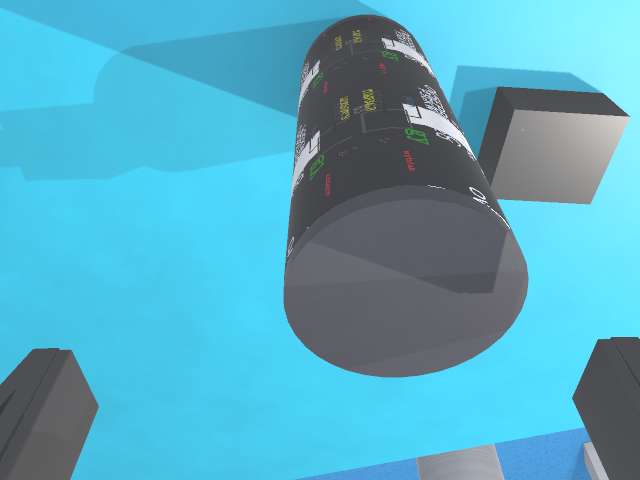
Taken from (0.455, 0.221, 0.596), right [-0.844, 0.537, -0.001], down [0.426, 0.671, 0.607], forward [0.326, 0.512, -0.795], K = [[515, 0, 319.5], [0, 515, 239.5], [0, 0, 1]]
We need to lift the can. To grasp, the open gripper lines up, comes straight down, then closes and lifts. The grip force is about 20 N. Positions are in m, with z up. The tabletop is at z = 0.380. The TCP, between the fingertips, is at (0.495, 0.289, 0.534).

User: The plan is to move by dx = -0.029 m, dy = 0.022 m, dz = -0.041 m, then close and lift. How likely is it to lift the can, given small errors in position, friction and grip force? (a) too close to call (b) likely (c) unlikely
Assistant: a
